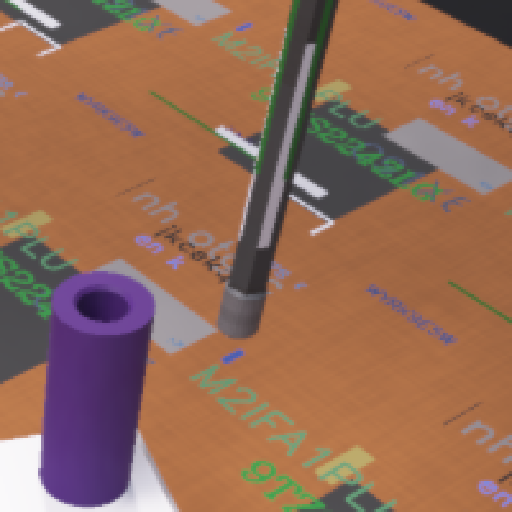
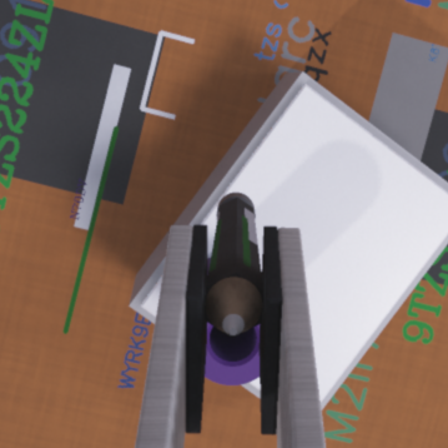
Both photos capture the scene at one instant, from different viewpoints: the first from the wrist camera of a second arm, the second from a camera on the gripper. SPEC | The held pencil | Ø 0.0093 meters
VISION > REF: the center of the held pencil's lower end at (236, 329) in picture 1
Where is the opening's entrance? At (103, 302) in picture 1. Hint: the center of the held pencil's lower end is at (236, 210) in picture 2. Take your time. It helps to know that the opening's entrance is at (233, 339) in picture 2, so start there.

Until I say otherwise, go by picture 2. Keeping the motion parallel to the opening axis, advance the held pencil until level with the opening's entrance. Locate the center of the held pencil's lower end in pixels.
(233, 205)
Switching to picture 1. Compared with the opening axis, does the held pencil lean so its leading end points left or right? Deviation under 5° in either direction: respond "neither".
neither
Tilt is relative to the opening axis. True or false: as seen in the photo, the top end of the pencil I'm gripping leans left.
False
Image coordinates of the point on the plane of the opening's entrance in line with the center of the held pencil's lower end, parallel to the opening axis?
(229, 363)
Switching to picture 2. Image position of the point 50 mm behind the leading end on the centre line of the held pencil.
(235, 242)
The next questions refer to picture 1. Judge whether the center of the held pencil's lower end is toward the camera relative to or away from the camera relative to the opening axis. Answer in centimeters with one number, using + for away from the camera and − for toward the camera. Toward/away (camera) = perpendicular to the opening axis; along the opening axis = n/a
-1.65
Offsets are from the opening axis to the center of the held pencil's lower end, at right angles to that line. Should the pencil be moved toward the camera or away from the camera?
away from the camera
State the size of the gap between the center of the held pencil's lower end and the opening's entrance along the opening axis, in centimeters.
0.95 cm
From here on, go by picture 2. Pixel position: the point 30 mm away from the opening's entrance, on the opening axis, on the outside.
(240, 373)
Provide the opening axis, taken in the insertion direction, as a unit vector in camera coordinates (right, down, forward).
[-0.08, -0.11, 0.99]
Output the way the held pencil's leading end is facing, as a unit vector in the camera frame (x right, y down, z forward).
[-0.02, -0.11, 0.99]
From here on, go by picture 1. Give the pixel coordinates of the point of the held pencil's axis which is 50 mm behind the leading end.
(287, 116)
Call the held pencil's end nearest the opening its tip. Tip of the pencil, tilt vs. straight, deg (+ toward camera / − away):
3°
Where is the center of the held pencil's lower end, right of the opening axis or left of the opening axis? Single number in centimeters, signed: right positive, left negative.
3.10
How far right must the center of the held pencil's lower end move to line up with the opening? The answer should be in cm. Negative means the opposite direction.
-3.10
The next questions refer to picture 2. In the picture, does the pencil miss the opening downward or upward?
It misses upward in the picture.
